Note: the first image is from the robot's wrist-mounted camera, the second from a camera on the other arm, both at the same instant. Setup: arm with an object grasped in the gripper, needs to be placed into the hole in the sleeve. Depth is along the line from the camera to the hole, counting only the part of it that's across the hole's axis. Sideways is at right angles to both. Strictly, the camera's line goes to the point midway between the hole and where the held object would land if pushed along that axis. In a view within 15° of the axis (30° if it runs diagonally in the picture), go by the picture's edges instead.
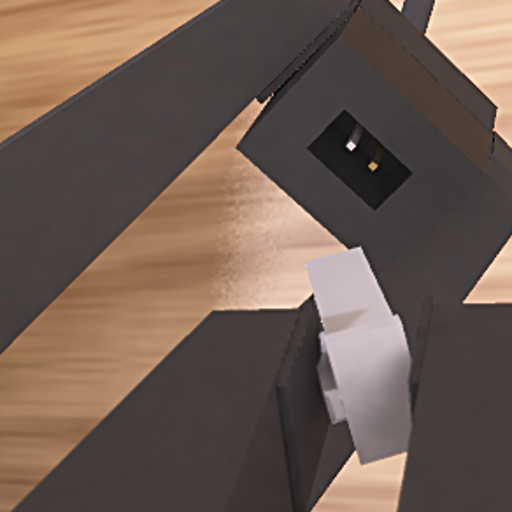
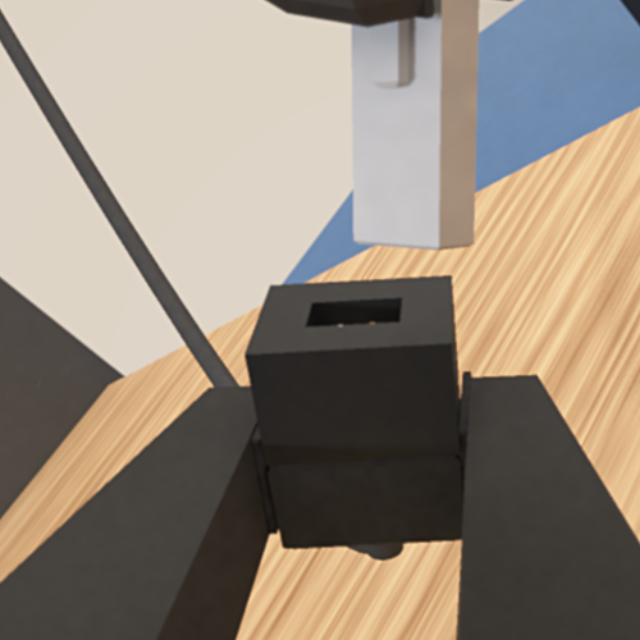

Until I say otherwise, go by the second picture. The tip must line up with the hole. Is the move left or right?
left

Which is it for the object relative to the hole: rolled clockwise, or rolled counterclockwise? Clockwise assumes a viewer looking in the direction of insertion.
clockwise

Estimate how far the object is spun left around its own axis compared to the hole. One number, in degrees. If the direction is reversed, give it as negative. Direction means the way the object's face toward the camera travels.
33.0

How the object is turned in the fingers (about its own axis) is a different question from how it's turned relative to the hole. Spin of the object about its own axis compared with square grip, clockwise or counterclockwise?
counterclockwise

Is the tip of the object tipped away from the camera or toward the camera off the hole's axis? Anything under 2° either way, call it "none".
toward

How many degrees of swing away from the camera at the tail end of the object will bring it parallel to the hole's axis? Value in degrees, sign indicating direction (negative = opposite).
-16.1

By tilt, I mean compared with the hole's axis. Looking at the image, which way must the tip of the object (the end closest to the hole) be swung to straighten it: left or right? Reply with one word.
right

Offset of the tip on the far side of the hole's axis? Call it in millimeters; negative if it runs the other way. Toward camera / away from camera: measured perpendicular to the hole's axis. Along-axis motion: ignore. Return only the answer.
-8.5

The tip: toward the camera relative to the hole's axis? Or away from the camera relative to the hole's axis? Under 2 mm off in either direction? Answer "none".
toward
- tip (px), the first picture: [344, 297]
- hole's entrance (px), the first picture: [359, 161]
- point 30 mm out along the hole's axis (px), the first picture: [306, 282]
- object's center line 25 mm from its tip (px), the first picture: [375, 379]
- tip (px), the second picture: [413, 245]
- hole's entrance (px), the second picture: [354, 312]
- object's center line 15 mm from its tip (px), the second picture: [414, 62]
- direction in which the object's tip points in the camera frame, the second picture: [-0.02, 0.96, 0.28]
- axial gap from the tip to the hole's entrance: 9.7 mm
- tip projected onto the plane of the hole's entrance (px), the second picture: [422, 344]
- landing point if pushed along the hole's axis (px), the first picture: [359, 258]
